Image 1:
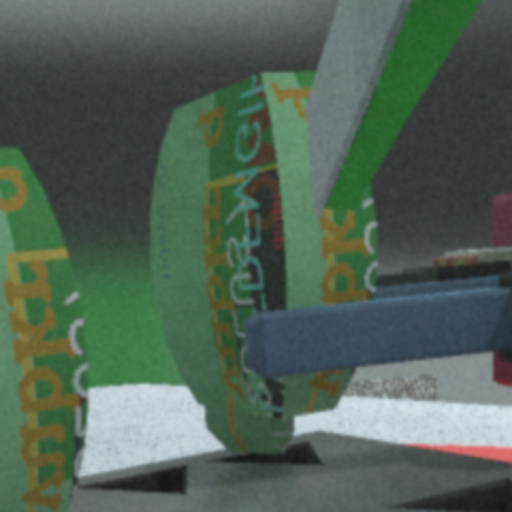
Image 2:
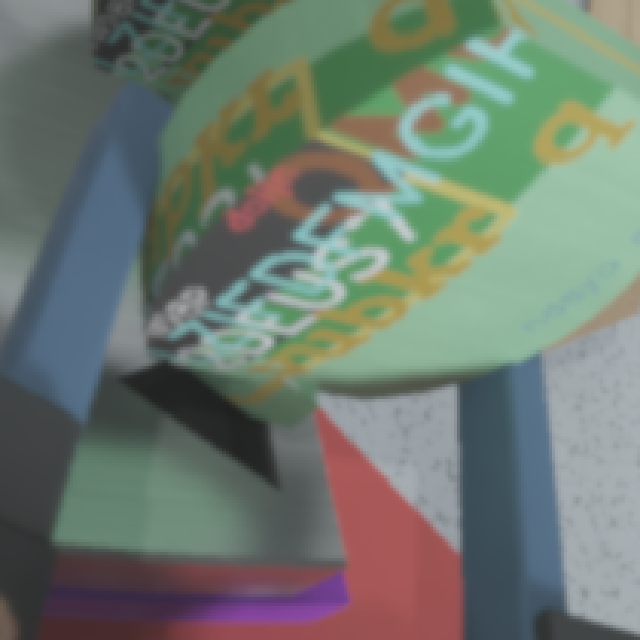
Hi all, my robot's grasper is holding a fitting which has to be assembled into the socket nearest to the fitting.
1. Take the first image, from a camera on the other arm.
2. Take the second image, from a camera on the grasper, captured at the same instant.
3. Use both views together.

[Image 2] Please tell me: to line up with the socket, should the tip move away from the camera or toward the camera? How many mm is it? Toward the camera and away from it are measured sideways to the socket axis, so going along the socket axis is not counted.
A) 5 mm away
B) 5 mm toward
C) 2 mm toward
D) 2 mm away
C
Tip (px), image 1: (264, 449)
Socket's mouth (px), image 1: (277, 455)
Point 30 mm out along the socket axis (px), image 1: (267, 291)
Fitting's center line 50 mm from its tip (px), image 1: (246, 165)
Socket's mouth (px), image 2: (218, 396)
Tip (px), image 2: (222, 371)
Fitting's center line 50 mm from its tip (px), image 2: (508, 127)
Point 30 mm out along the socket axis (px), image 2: (370, 272)
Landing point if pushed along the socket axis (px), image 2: (216, 376)
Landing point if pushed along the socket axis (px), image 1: (265, 457)
